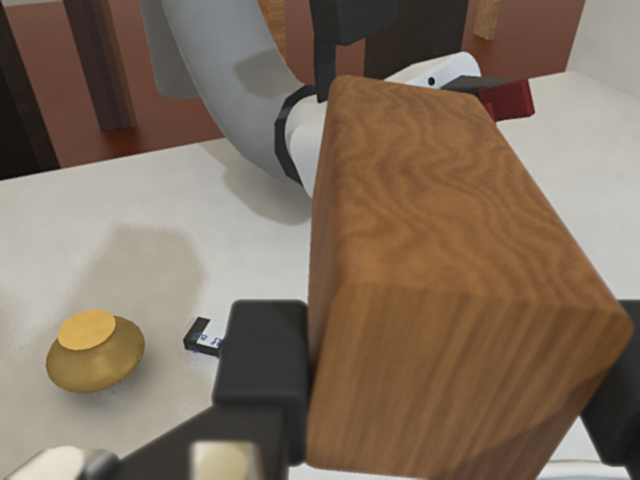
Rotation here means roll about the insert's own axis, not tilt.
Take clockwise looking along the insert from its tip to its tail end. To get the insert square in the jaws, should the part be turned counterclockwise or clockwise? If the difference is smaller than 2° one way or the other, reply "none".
Clockwise
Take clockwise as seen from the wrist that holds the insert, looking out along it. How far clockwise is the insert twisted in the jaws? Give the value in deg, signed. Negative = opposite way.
9
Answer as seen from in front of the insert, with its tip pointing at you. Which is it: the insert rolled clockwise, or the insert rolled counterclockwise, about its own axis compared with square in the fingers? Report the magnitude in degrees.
9° counterclockwise
